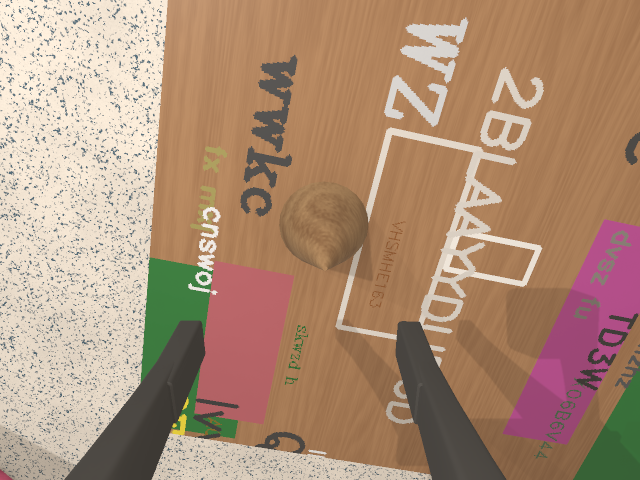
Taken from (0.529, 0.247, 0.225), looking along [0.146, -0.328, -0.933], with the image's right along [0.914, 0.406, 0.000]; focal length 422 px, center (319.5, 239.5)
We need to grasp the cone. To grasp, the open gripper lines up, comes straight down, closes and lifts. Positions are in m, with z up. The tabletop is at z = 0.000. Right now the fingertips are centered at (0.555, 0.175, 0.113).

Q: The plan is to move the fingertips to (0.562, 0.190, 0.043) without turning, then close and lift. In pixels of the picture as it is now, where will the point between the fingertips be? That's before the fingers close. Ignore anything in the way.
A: (334, 229)

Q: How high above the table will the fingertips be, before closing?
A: 0.043 m

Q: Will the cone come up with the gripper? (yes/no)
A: no

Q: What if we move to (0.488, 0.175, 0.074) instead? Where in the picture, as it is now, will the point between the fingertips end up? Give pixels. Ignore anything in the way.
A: (140, 217)

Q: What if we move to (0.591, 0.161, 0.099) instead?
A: (377, 382)

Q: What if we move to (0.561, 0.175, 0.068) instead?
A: (318, 281)

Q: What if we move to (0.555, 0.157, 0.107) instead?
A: (279, 370)

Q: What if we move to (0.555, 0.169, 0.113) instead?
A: (293, 352)
